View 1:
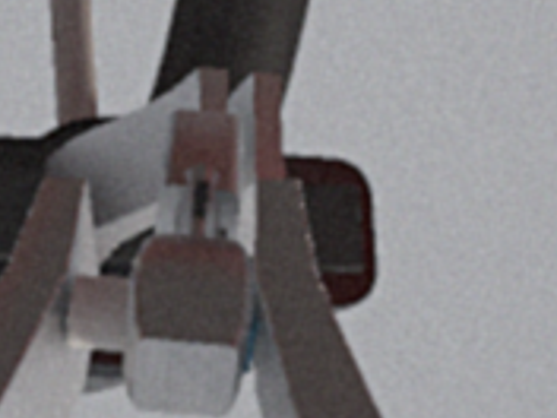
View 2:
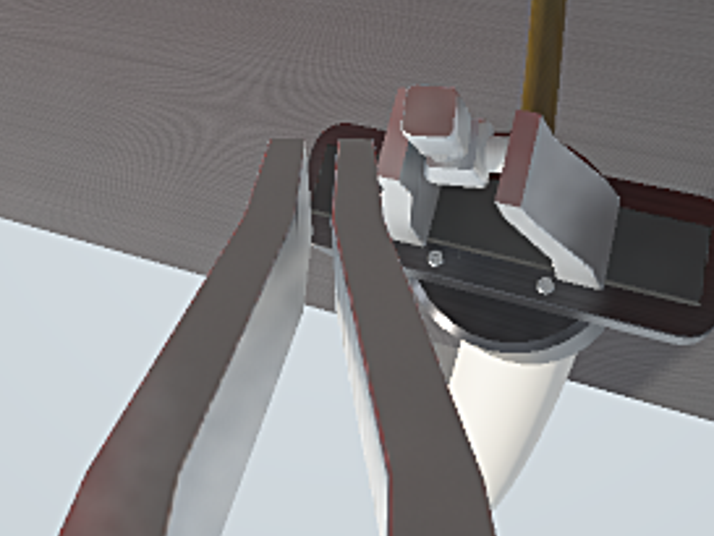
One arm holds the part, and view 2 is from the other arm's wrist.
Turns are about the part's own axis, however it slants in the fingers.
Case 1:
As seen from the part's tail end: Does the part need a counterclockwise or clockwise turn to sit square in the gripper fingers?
counterclockwise

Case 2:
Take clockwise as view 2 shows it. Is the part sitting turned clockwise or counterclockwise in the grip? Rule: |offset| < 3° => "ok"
counterclockwise
